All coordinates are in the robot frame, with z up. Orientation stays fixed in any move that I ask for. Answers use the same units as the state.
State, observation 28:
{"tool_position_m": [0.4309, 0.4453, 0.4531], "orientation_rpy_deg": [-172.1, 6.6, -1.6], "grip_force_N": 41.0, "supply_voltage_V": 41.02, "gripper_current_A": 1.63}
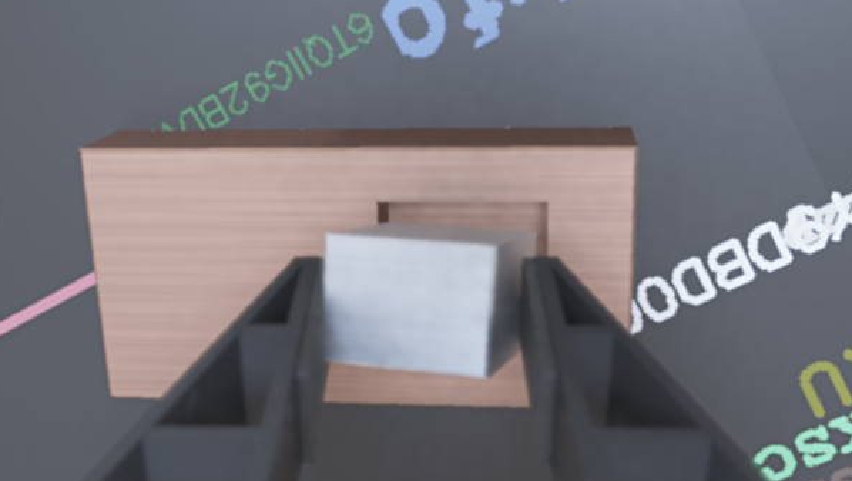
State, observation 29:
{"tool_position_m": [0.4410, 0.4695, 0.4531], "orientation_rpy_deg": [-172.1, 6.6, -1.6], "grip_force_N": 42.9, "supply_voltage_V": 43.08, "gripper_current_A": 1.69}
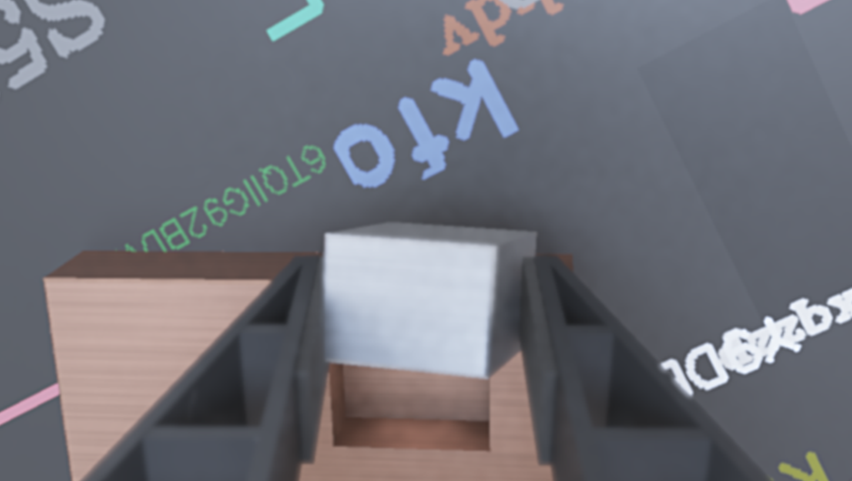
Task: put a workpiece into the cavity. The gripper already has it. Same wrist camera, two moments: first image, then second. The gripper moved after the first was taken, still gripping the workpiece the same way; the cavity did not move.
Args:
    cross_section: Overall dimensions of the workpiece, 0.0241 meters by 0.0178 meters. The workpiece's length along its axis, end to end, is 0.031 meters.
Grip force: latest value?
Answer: 42.9 N
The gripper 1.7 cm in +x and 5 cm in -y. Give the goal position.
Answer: [0.4580, 0.4195, 0.4531]
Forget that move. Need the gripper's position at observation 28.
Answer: [0.4309, 0.4453, 0.4531]
